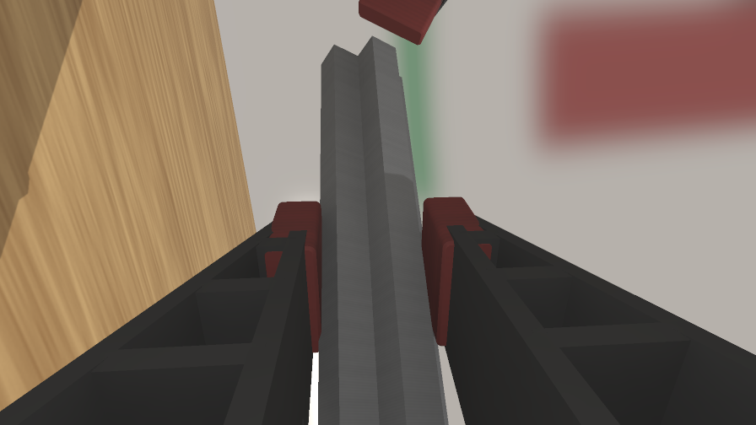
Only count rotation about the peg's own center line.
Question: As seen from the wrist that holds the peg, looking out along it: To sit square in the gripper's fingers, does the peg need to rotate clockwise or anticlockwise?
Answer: anticlockwise

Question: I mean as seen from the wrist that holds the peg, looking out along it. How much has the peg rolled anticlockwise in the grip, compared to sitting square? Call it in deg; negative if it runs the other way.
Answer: -31
